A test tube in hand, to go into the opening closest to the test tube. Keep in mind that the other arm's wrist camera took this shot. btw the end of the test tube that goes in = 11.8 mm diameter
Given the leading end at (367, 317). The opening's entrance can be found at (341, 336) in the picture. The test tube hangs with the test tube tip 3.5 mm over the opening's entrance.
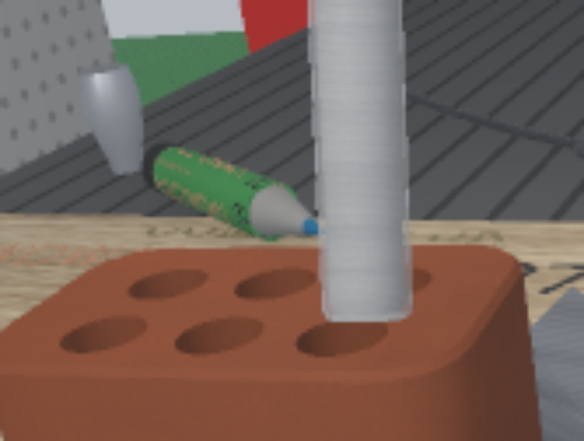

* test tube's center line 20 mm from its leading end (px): (361, 161)
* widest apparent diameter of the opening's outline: 93 px
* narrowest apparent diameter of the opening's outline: 36 px
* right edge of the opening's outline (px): (387, 328)
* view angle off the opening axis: 67°
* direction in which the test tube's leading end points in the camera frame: [0.02, 0.98, 0.21]
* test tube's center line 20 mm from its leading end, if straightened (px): (341, 169)
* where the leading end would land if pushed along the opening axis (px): (371, 341)
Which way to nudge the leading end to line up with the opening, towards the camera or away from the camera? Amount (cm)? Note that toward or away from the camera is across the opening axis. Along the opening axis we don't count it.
0.35 cm away
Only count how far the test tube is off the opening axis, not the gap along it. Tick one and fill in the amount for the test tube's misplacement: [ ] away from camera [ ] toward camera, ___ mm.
Toward camera, 3.5 mm
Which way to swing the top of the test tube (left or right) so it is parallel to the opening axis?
left
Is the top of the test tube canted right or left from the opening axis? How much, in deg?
8° right
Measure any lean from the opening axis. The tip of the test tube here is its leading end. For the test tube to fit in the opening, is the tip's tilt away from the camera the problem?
No
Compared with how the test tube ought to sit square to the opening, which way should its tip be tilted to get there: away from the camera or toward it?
Away from the camera
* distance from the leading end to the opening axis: 0.51 cm
